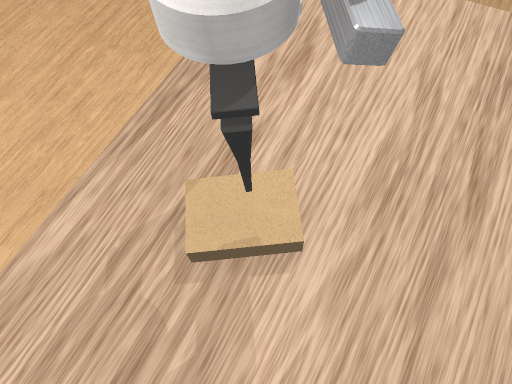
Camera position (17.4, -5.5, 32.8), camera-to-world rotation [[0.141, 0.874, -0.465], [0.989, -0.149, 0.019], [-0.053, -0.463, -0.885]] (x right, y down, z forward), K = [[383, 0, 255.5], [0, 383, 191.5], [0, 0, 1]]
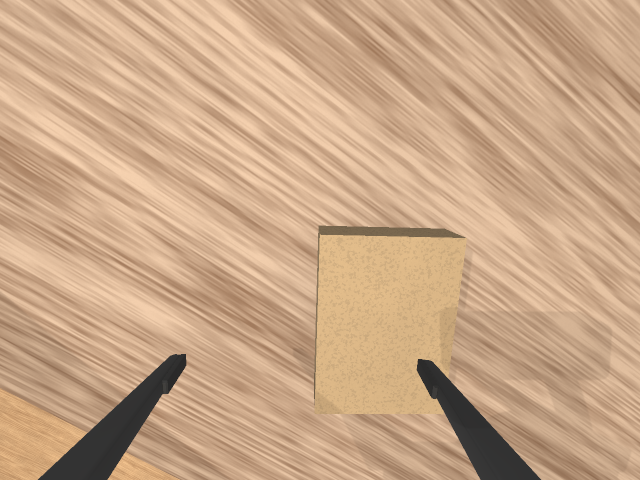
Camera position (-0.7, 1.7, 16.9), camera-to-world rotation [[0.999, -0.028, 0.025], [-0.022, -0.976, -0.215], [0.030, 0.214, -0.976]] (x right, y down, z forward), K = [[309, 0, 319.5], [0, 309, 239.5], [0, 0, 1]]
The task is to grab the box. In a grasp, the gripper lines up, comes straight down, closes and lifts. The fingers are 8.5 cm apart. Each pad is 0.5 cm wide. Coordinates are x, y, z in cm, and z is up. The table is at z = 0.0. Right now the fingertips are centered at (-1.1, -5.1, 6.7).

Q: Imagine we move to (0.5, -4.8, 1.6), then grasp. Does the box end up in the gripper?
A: No.
